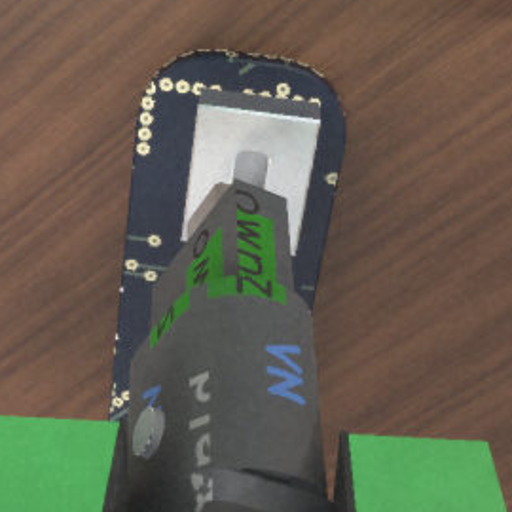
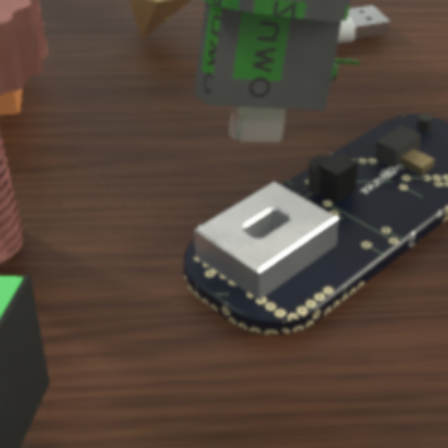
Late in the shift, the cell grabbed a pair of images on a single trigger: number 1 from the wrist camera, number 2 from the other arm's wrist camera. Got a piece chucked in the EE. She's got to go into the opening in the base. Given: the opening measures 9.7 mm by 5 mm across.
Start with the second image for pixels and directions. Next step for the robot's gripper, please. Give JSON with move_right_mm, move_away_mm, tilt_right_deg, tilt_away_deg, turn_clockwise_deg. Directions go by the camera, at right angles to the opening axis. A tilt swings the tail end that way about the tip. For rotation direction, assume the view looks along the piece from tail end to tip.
{"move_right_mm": 2.1, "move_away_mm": 9.0, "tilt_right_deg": -9, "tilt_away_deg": -17, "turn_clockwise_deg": -22}
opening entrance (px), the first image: (248, 183)
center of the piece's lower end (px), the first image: (215, 207)
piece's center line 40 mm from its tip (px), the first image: (221, 482)
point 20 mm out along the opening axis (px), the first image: (245, 246)
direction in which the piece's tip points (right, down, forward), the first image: [0.00, -0.76, 0.65]
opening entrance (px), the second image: (267, 222)
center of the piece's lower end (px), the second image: (255, 138)
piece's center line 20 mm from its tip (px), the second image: (273, 22)
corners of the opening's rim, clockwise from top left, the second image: (240, 228), (275, 206), (292, 217), (258, 239)
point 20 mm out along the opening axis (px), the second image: (266, 137)
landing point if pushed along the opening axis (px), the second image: (256, 252)
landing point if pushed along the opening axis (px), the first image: (223, 130)
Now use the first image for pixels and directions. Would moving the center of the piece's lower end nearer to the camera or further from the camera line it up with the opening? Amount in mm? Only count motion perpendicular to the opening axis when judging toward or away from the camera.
further, 8.2 mm
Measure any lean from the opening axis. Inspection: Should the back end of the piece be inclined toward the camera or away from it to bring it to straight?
The back end should be inclined 19° toward the camera.
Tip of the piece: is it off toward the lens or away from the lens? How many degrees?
Toward the lens, 19°
